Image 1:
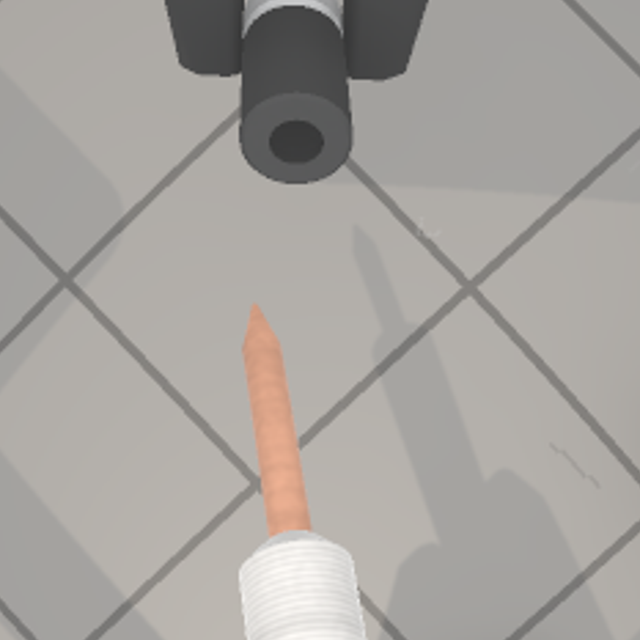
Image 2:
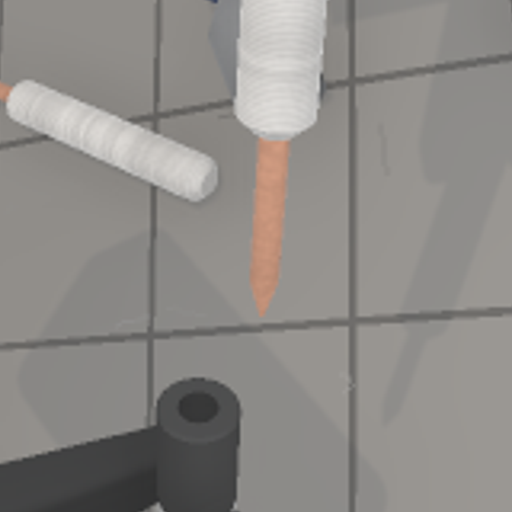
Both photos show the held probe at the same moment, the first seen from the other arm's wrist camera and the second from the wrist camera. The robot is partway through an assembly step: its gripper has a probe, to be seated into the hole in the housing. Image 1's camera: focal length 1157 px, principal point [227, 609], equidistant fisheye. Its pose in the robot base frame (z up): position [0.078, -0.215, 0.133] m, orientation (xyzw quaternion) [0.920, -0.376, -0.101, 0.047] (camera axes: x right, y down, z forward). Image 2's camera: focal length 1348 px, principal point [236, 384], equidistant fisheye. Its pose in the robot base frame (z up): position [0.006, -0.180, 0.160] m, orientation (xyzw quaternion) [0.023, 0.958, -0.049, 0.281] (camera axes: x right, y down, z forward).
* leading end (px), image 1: [254, 305]
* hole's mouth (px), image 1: [296, 142]
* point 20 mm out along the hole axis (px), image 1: [300, 303]
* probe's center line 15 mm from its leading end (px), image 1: [280, 466]
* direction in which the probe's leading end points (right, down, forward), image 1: [-0.10, -0.89, 0.45]
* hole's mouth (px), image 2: [198, 407]
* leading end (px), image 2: [261, 315]
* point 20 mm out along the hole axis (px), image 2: [200, 275]
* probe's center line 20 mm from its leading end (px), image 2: [274, 143]
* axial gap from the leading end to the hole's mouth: 14 mm
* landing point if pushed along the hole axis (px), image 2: [255, 408]
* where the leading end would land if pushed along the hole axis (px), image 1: [256, 192]
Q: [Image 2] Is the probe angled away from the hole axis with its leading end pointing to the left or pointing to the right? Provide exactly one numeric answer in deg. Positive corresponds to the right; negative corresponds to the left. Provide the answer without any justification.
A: -1
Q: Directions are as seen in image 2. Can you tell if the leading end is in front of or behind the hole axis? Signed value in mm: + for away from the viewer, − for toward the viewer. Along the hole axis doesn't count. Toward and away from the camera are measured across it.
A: 0
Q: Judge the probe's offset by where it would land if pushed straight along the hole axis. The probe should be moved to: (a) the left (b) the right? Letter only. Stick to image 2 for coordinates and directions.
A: a
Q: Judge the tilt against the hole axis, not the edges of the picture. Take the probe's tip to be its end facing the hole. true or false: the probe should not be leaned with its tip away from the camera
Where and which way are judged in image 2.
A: false
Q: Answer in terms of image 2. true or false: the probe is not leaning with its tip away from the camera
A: true
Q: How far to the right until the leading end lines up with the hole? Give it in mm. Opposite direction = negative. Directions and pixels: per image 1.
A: 3
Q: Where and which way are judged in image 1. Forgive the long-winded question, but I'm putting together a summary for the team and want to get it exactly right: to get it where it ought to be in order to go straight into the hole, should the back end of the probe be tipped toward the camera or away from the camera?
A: Toward
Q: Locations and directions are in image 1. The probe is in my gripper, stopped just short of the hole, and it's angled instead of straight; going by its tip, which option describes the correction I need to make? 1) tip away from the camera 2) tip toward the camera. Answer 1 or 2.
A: 1
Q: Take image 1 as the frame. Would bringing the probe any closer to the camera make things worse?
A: No
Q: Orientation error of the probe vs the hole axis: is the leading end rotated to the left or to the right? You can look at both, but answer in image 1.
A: left
